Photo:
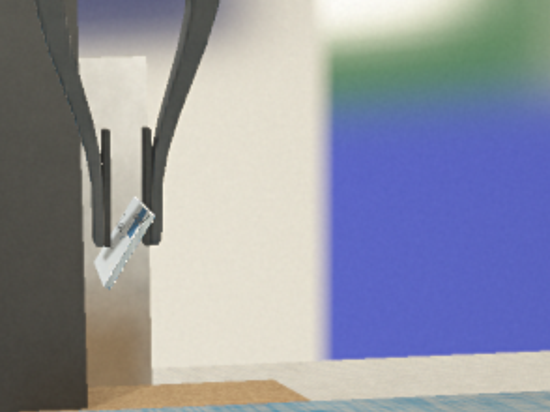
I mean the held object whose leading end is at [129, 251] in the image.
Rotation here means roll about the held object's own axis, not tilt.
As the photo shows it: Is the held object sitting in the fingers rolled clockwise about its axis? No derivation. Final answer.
Yes
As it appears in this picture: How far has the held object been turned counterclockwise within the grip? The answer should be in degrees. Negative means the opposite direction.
-32
